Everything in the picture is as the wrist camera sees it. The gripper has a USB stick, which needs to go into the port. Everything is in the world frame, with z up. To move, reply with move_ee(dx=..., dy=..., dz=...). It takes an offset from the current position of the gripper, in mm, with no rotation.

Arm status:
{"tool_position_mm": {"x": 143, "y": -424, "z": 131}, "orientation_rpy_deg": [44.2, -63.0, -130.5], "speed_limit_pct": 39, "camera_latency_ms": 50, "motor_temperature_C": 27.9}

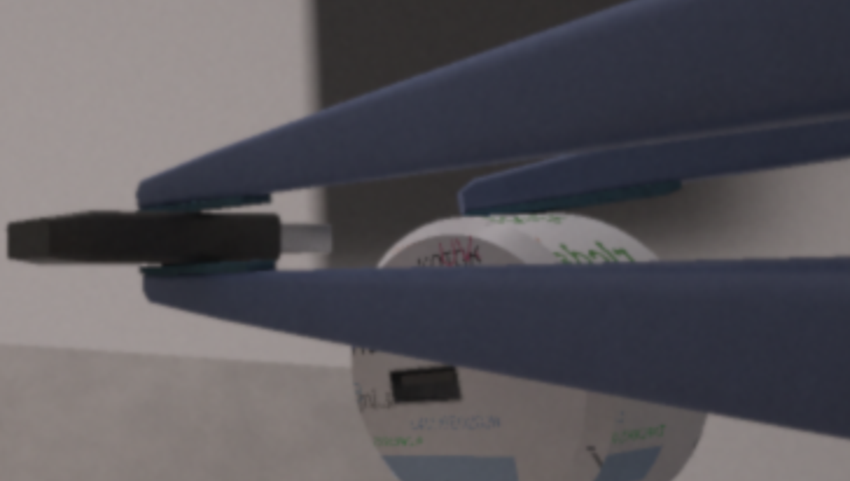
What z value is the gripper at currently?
131 mm
